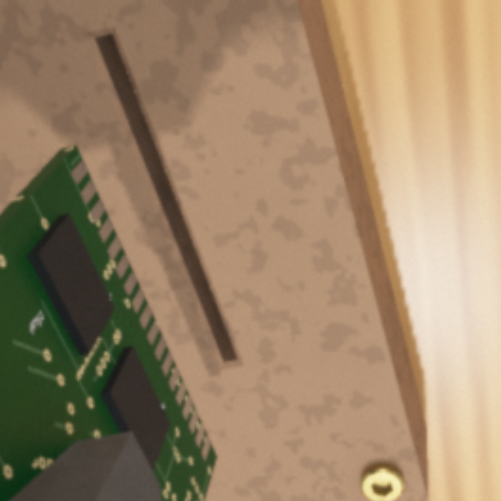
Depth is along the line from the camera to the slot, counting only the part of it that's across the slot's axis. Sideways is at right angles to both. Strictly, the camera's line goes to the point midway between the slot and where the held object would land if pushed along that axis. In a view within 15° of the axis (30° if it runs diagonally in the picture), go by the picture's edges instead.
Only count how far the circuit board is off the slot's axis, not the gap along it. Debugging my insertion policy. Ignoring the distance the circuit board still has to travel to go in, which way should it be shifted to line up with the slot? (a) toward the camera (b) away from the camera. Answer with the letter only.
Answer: a
